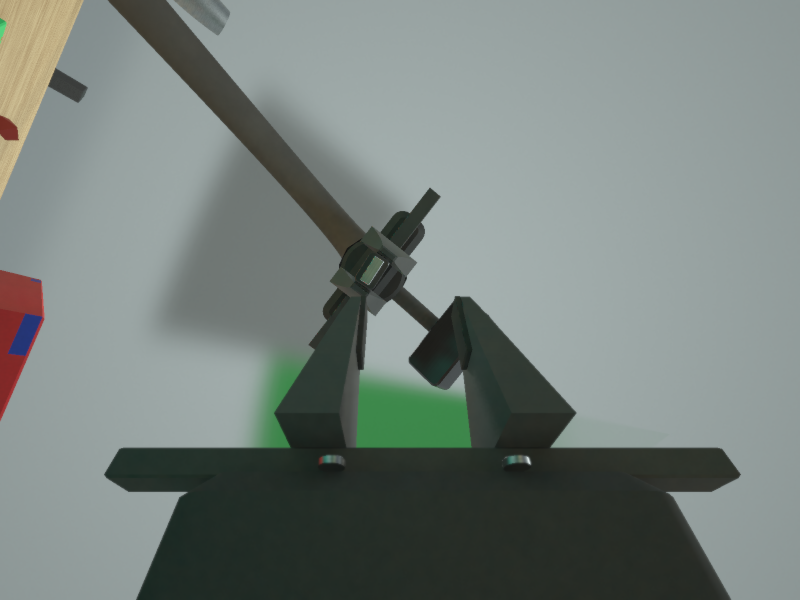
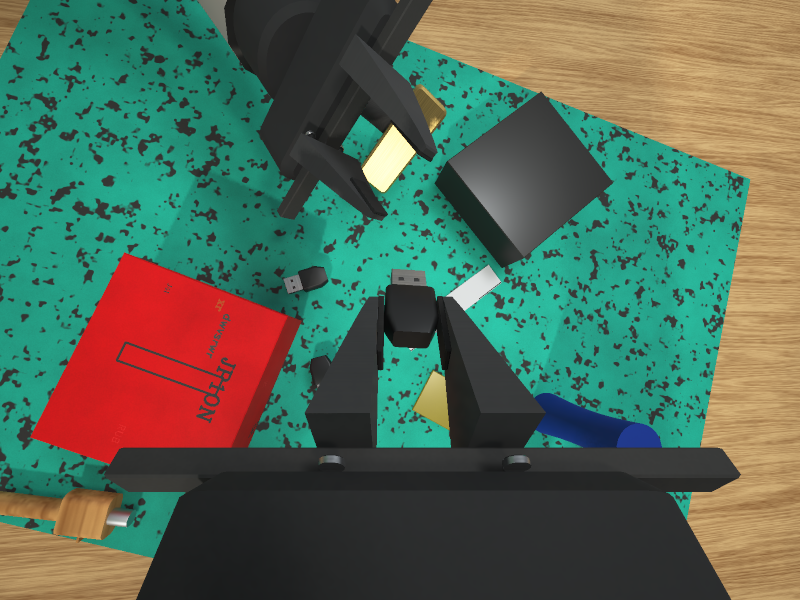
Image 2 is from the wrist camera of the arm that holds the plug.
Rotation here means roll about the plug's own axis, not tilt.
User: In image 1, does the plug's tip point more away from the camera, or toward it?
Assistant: toward
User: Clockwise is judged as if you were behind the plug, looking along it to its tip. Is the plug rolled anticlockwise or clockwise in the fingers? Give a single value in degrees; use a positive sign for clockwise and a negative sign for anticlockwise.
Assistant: 4.8
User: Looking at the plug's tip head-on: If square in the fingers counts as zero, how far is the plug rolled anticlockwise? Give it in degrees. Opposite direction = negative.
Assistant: 4.8
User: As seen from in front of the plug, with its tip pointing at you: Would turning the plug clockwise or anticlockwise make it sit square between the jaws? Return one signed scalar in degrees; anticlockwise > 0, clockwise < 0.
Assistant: -4.8
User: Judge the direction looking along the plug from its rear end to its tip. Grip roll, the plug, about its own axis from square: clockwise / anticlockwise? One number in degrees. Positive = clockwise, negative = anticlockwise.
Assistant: 4.8
